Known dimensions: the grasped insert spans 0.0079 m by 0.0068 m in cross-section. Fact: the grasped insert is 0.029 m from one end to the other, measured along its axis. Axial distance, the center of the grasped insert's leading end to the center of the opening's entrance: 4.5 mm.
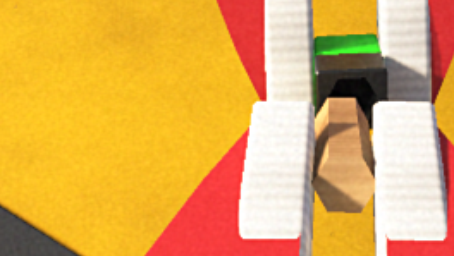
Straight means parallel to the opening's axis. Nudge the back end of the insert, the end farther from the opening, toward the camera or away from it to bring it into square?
Away from it
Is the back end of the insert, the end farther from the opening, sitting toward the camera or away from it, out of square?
Toward the camera
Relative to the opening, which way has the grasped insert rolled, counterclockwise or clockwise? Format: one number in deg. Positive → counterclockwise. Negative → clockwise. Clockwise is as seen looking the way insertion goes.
-4
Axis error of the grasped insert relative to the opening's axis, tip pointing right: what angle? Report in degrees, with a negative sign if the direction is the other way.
1
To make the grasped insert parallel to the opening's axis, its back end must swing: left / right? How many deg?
Right, 1°
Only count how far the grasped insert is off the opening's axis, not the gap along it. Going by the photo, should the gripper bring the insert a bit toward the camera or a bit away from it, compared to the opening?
A bit toward the camera, 1.3 mm.
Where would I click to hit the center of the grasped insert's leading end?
[341, 120]
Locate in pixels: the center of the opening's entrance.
[352, 100]
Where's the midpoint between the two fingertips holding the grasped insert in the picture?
[343, 137]
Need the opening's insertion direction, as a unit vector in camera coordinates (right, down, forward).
[-0.02, -0.22, 0.97]
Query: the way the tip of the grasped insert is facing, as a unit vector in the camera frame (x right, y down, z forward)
[0.00, -0.16, 0.99]
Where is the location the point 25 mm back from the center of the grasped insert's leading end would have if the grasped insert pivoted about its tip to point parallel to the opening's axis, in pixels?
[348, 185]
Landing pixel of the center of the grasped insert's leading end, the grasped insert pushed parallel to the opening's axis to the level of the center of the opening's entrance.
[340, 110]
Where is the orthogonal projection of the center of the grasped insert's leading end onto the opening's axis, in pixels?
[353, 110]
